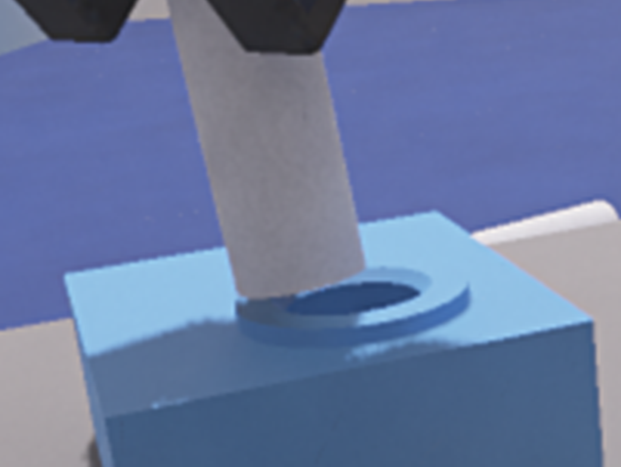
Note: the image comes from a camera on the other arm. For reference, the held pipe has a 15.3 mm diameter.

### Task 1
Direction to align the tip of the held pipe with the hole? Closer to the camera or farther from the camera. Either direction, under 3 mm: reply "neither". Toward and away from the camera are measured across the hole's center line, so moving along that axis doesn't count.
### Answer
neither
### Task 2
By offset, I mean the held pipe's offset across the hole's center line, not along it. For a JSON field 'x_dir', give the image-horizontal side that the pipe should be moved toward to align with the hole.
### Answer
right
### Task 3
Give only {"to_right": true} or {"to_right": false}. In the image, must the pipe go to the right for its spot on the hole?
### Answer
{"to_right": true}
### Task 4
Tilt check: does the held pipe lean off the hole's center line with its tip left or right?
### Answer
right
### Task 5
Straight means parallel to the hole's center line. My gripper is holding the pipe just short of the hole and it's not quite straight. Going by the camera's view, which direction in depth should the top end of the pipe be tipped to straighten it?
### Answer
Toward the camera
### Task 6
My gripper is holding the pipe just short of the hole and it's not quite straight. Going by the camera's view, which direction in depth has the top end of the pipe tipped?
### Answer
Away from the camera
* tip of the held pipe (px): (301, 278)
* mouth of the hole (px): (352, 290)
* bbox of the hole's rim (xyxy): [284, 270, 419, 311]
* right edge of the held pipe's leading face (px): (366, 264)
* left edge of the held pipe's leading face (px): (236, 292)
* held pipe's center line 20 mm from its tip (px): (263, 107)
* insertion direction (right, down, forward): [0.08, 0.94, 0.32]
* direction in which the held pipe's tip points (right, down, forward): [0.17, 0.95, 0.26]
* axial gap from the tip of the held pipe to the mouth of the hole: 3 mm
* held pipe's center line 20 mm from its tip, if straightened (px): (278, 107)
